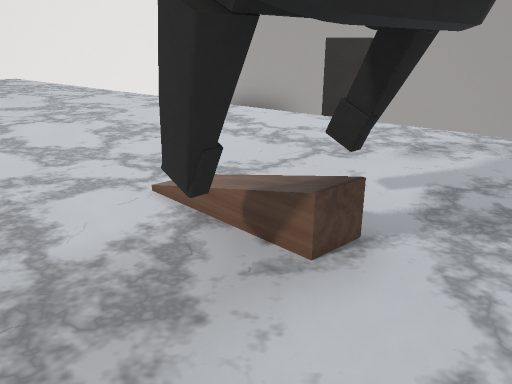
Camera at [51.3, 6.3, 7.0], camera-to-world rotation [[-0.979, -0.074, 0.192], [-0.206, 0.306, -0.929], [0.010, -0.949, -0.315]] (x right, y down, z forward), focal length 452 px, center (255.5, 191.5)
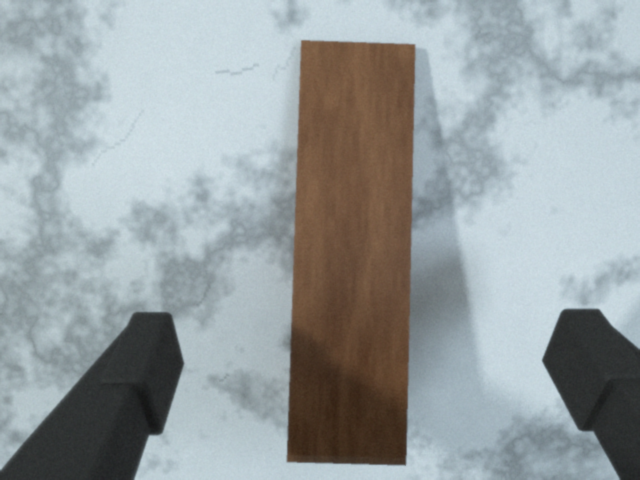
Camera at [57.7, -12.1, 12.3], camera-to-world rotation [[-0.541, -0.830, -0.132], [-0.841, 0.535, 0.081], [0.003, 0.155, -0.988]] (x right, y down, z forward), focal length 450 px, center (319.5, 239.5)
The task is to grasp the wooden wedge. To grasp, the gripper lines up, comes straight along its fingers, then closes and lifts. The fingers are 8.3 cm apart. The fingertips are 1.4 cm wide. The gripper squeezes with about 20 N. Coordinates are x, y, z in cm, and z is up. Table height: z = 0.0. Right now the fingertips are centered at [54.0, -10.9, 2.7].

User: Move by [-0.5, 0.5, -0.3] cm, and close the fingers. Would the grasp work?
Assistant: No

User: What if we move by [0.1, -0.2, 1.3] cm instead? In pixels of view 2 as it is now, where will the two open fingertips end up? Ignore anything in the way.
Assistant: [163, 356] and [588, 352]
